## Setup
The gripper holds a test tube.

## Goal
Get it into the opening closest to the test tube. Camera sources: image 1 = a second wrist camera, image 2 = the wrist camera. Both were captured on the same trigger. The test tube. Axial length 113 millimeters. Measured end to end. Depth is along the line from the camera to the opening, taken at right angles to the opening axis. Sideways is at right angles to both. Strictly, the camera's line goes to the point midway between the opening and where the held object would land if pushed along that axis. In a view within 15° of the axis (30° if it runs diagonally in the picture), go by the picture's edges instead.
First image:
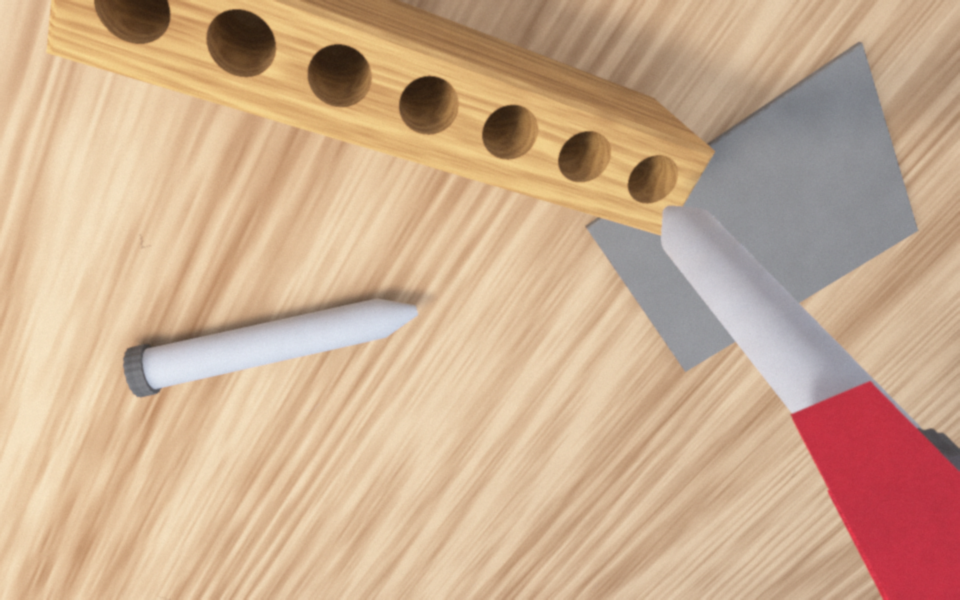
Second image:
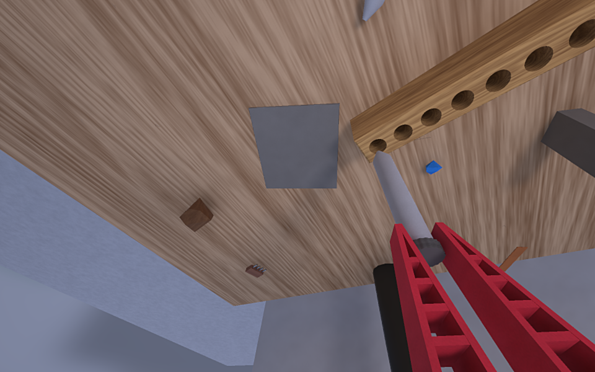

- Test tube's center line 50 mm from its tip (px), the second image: [393, 186]
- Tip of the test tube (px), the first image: [669, 211]
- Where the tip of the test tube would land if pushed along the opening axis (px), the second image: [375, 144]
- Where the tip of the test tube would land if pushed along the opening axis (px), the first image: [649, 189]
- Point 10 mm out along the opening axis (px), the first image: [665, 193]
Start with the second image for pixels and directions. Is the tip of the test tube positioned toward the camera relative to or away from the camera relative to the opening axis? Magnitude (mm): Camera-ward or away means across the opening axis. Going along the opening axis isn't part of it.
Toward, 3.0 mm
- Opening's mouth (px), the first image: [652, 179]
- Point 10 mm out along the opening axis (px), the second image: [379, 151]
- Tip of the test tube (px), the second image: [378, 152]
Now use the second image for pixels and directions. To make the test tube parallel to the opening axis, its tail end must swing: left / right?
Left
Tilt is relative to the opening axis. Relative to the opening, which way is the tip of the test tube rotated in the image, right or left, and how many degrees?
Left, 3 degrees
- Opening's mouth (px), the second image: [377, 146]
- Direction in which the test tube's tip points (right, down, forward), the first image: [-0.16, -0.54, 0.83]
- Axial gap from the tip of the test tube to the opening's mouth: 15.3 mm
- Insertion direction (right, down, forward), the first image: [-0.19, -0.56, 0.80]
